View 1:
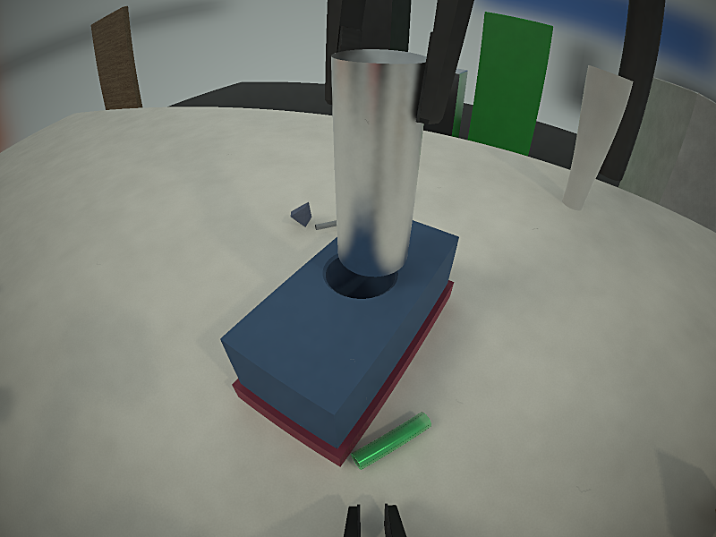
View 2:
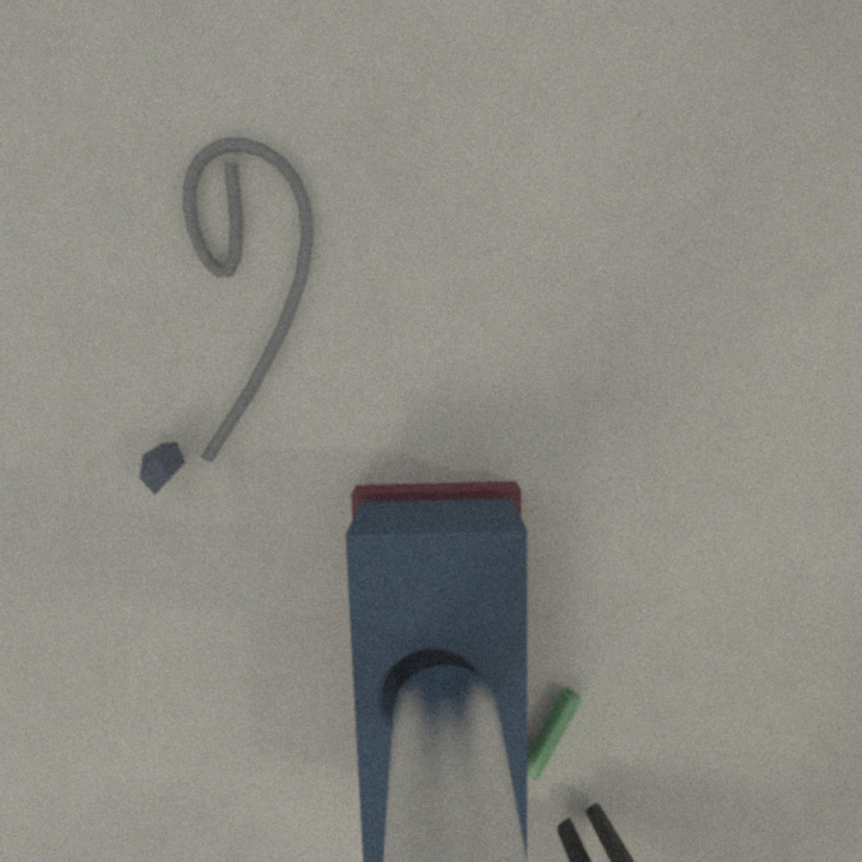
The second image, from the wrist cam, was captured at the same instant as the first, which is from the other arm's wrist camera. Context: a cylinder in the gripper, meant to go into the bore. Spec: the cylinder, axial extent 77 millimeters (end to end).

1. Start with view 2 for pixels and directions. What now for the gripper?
Swing the cylinder's back end 4 deg toward the camera, pivoting on its leading end. Shift the cylinder 3.6 mm left and 3.4 mm away from the camera. Then push it straight in.
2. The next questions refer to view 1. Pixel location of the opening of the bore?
(360, 271)
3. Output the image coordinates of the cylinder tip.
(372, 251)
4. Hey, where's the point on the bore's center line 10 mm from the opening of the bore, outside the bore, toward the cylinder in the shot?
(361, 253)
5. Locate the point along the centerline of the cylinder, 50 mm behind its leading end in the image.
(377, 136)
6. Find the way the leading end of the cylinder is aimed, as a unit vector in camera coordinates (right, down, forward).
[-0.01, 0.71, 0.70]
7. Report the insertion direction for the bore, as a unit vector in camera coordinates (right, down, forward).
[-0.02, 0.76, 0.65]
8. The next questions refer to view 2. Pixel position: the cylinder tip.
(445, 710)
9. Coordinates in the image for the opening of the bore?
(432, 698)
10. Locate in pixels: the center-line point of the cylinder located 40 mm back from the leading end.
(453, 847)
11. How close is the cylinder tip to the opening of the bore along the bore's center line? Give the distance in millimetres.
10.3 mm
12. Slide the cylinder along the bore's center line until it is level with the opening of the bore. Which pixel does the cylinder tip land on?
(444, 687)
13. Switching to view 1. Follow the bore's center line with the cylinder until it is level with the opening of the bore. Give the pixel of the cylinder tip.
(371, 270)
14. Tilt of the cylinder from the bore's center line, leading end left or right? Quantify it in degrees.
right, 1 deg
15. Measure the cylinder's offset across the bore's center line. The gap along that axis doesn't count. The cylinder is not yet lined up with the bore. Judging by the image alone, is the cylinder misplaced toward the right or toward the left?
Toward the right
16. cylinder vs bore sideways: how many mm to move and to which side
4.8 mm, left
